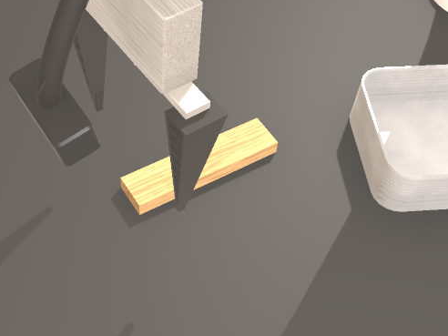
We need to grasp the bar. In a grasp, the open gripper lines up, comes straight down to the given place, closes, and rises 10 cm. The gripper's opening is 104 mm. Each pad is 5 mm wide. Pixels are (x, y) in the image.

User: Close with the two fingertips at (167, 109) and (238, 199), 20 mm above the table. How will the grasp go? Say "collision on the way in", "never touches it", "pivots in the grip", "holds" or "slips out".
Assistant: never touches it
